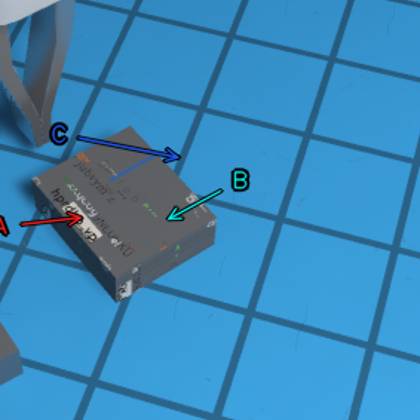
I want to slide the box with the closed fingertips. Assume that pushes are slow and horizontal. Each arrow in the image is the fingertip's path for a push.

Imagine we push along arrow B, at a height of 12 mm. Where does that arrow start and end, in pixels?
From [220, 190] to [168, 218]

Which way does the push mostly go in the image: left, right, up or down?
left

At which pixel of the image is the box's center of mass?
[123, 211]

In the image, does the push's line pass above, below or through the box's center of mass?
Below it

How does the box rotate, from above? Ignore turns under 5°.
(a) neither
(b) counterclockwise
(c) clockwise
c
